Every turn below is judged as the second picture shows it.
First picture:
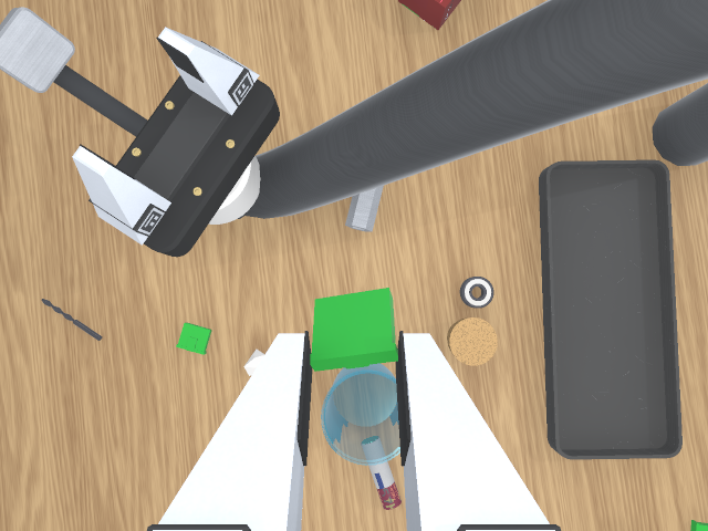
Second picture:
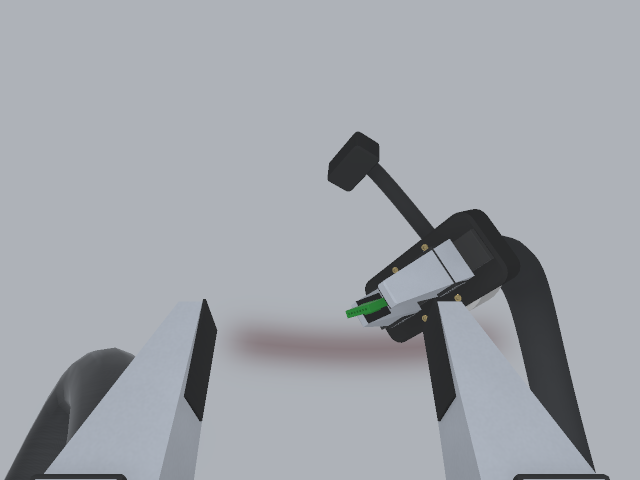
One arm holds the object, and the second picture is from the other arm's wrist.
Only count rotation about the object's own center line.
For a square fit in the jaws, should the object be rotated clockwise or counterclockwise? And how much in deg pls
counterclockwise, 14.8°

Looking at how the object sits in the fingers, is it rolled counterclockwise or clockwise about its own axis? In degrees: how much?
clockwise, 14.8°
